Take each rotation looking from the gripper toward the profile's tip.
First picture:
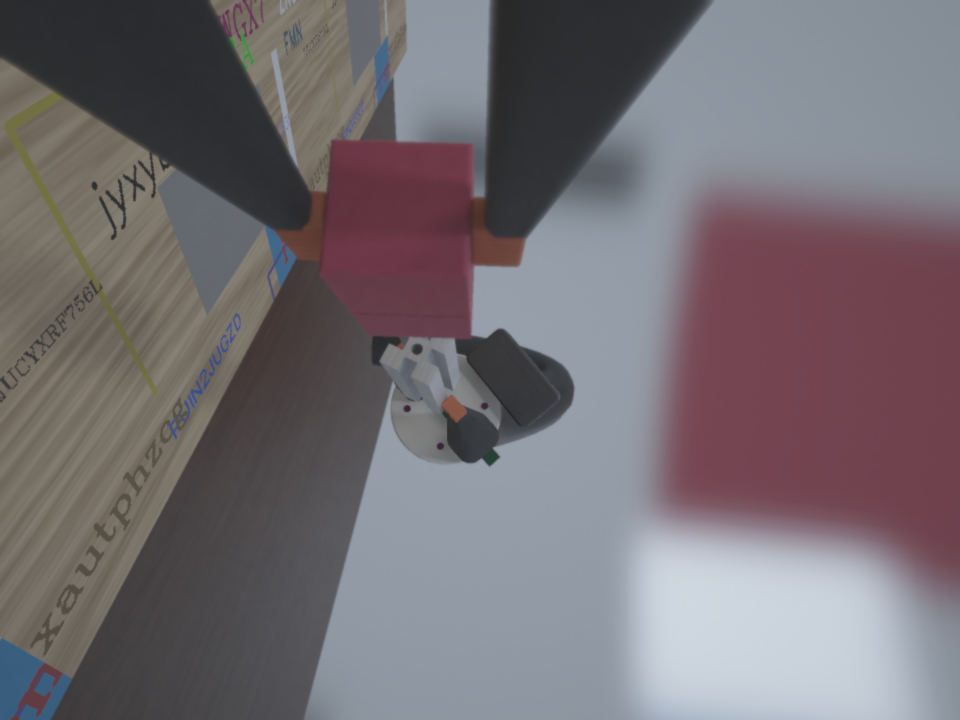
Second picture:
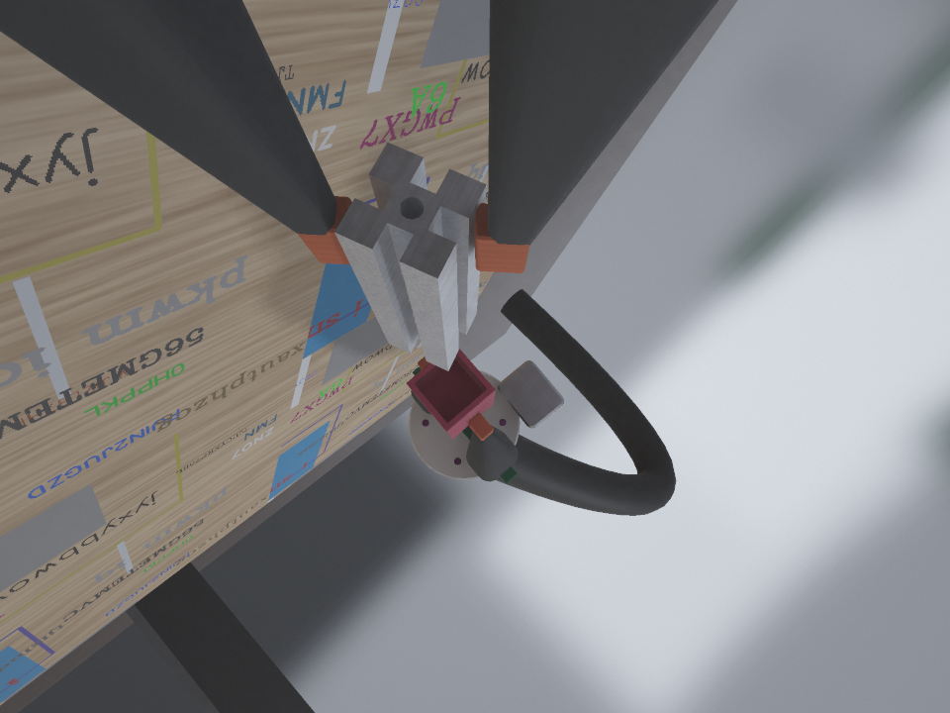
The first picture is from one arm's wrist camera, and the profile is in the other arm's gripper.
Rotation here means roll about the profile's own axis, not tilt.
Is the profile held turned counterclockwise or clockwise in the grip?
Clockwise
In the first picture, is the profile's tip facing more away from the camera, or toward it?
Toward
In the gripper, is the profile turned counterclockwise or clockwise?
Clockwise
